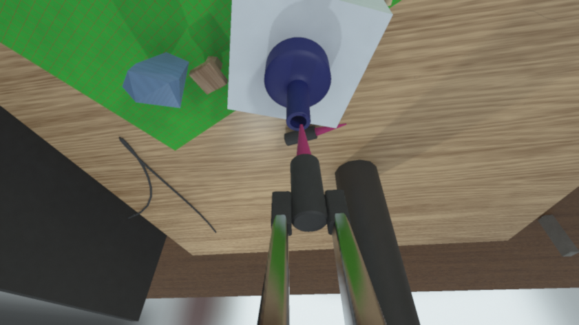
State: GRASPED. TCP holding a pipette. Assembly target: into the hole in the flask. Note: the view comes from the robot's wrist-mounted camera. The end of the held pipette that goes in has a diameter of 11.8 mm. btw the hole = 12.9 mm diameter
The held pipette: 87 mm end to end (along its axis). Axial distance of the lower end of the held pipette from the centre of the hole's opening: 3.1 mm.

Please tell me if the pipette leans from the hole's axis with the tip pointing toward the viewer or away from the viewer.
Away
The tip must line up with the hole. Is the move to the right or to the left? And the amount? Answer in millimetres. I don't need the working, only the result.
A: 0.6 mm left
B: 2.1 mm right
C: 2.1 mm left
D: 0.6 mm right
C
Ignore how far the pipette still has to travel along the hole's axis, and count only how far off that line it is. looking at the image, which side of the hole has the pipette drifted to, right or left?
right
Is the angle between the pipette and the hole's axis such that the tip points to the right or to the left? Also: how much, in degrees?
Left, 2°
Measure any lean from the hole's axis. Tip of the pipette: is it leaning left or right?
Left.
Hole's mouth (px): [298, 122]
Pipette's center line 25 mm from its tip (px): [303, 146]
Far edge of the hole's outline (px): [298, 128]
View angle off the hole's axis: 41°
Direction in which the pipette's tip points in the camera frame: [-0.02, -0.68, 0.73]
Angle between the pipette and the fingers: 0°
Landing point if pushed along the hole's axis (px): [301, 122]
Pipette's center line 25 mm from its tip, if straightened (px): [301, 149]
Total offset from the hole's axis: 2.3 mm
